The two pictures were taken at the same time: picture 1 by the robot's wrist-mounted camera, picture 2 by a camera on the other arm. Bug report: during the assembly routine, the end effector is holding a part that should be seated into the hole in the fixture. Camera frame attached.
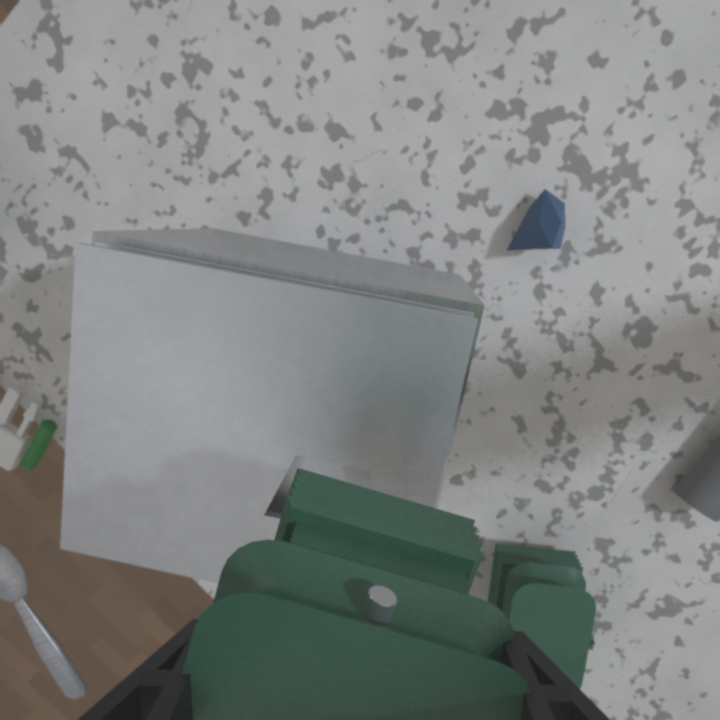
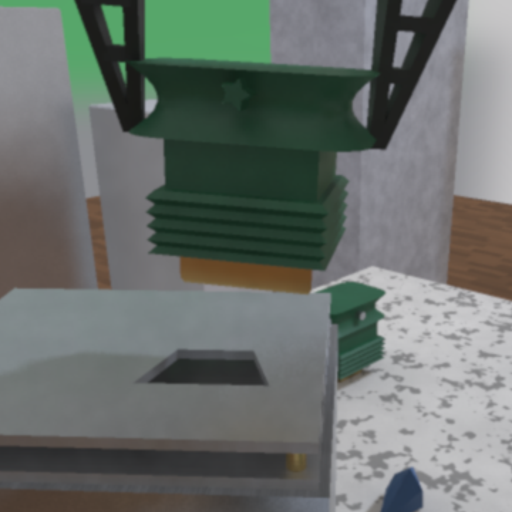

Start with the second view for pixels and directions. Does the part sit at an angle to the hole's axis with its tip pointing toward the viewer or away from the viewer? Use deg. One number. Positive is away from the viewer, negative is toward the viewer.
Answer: 0

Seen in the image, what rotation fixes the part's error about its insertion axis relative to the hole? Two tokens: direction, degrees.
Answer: anticlockwise 7

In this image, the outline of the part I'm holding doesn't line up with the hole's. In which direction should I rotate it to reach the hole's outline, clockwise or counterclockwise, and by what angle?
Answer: Counterclockwise, 7°.

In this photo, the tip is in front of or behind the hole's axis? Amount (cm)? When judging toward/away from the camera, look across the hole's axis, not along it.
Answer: 0.0 cm

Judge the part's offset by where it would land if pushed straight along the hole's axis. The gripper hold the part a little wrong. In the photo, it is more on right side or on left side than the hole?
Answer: Right side

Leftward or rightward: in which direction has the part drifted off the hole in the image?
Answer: Rightward

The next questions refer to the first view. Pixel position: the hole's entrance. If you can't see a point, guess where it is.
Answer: x=326, y=495

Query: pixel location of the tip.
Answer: x=364, y=543

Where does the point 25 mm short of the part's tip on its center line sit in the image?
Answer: x=359, y=607

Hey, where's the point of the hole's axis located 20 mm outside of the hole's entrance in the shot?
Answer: x=315, y=529

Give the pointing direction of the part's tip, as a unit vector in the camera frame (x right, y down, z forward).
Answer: [0.04, -0.24, 0.97]

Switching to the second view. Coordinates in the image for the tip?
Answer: x=254, y=276

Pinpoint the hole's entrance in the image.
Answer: x=208, y=366

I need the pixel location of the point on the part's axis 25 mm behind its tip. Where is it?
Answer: x=256, y=182

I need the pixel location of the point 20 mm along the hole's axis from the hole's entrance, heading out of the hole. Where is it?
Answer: x=204, y=299

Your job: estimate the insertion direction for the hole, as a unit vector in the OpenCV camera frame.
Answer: [0.00, 0.91, 0.41]

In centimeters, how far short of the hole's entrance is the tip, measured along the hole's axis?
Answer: 2.6 cm

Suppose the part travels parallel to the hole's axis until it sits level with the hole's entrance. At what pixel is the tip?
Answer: x=257, y=363

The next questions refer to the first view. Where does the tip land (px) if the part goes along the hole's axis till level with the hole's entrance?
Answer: x=372, y=497
